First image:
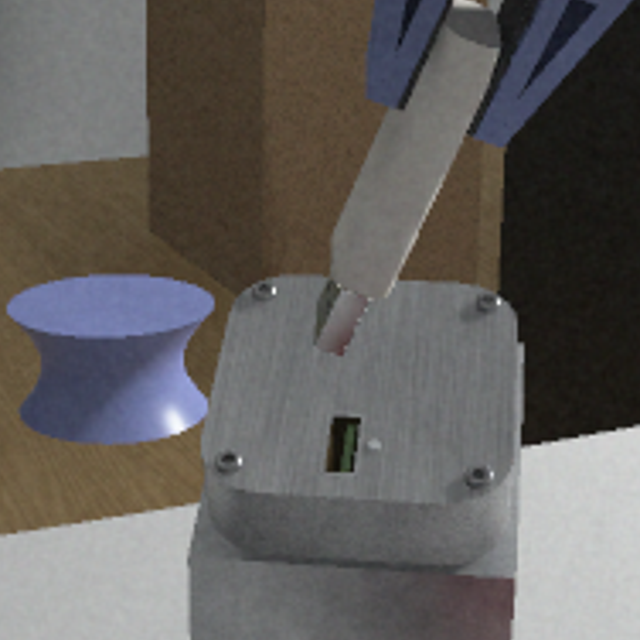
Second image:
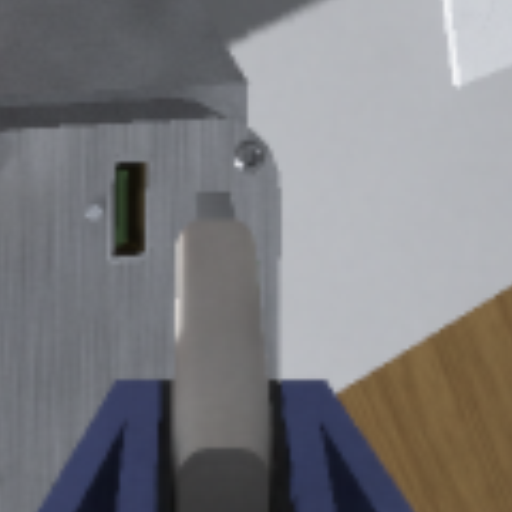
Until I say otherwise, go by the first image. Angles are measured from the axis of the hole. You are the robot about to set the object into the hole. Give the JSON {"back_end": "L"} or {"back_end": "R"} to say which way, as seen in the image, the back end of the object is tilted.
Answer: {"back_end": "R"}
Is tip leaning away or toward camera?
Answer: toward
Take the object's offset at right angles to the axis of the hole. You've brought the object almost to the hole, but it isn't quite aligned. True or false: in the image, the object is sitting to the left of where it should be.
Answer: True
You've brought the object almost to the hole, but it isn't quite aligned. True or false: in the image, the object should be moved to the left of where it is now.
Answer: False
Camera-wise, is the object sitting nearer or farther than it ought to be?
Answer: nearer
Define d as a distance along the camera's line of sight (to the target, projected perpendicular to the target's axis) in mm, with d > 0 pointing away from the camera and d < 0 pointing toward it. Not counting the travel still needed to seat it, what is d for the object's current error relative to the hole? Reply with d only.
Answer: -3.0
